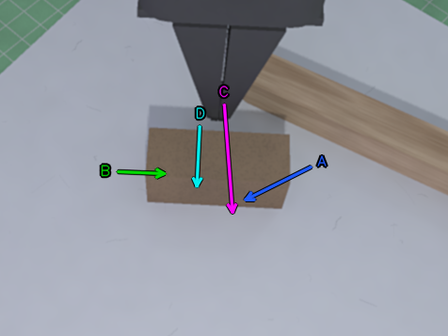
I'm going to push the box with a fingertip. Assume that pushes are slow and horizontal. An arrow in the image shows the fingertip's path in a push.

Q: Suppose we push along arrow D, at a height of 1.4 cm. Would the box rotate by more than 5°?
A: Yes.
